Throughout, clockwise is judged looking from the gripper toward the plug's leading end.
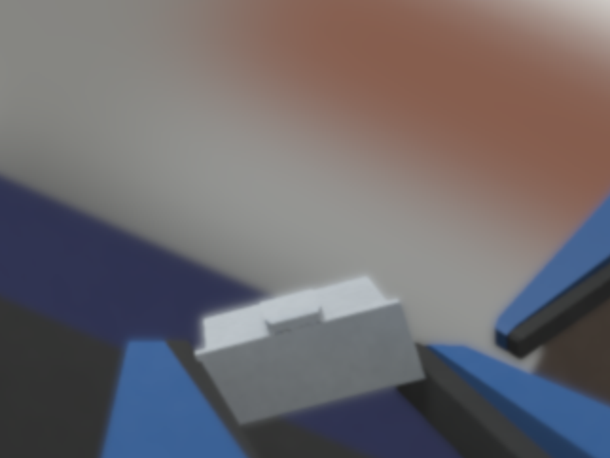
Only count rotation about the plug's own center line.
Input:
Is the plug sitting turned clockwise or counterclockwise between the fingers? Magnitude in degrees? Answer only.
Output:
Counterclockwise, 17 degrees
